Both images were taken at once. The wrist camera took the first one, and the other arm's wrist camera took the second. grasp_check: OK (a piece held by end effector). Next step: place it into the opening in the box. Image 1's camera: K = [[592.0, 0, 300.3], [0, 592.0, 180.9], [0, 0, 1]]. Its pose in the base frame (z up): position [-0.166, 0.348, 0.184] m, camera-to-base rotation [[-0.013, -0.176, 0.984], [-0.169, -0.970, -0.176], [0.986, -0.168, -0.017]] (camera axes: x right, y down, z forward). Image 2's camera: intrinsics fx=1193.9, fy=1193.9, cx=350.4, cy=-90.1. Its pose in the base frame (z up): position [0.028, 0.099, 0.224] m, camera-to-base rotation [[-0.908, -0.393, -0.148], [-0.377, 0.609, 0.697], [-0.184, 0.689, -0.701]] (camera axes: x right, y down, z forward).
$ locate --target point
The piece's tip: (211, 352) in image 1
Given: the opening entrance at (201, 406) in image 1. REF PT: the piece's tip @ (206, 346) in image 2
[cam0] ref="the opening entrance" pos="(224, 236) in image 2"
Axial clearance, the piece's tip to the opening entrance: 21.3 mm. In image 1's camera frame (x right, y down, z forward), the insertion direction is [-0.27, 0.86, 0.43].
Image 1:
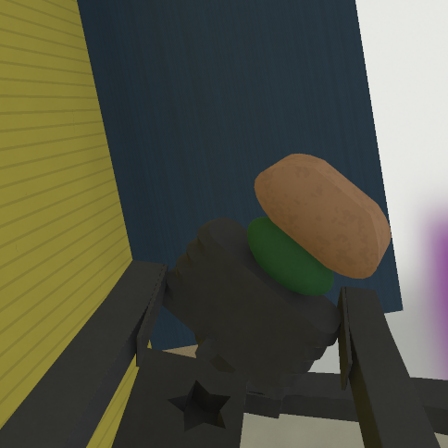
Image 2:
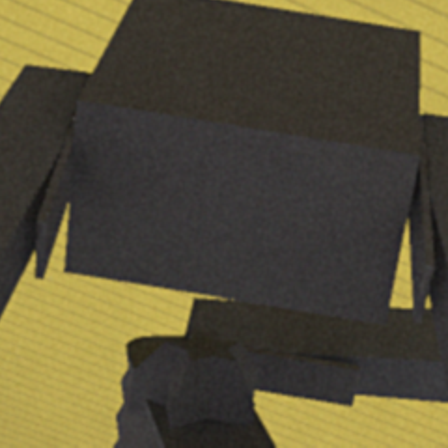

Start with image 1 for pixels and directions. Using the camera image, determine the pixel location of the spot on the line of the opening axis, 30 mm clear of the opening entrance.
(221, 333)
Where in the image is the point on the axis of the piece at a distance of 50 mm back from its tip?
(308, 233)
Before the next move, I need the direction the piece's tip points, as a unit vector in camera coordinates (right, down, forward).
[-0.56, 0.73, 0.39]
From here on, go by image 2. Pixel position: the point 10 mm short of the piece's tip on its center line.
(197, 411)
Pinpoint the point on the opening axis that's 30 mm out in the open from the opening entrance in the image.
(202, 399)
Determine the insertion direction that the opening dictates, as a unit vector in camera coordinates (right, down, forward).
[0.15, -0.92, -0.36]
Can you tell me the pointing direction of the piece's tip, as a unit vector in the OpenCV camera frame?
[0.14, -0.99, -0.04]
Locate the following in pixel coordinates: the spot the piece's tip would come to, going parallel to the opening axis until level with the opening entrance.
(221, 230)
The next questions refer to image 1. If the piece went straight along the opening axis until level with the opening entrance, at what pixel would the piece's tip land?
(197, 404)
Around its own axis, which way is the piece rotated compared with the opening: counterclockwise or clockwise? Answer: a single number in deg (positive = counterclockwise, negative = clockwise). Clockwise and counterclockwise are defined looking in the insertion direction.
-21
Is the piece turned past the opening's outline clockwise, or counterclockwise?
clockwise
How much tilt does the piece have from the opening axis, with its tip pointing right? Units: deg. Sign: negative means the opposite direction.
-19
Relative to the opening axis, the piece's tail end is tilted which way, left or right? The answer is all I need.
Right
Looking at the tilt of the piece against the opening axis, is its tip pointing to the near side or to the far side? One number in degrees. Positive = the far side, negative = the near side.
0
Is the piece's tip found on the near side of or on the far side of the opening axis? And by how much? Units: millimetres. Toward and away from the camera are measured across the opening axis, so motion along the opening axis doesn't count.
Far side, 0.6 mm
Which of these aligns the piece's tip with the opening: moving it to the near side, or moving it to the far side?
Near side
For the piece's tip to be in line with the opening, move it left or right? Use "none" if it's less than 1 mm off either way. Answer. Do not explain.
Right
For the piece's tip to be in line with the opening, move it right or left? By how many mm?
Right, 1.4 mm
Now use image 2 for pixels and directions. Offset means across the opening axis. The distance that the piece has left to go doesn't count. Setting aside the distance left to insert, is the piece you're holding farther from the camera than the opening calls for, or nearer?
Farther
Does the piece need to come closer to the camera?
Yes.
